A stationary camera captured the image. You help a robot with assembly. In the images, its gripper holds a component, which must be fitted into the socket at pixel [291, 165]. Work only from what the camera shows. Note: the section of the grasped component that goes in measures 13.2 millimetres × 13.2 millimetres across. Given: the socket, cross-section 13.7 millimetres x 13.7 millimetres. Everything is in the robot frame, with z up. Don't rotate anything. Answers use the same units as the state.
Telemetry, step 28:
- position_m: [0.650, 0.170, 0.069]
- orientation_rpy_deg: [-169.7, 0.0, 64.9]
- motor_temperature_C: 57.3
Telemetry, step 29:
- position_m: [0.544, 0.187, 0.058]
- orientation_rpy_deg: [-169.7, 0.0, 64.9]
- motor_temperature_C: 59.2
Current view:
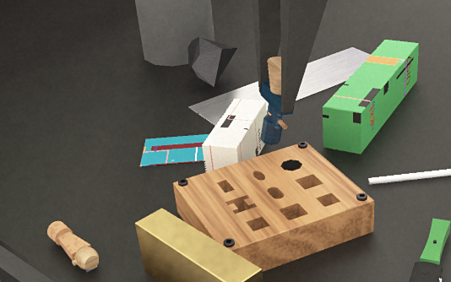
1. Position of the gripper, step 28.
[0.650, 0.170, 0.069]
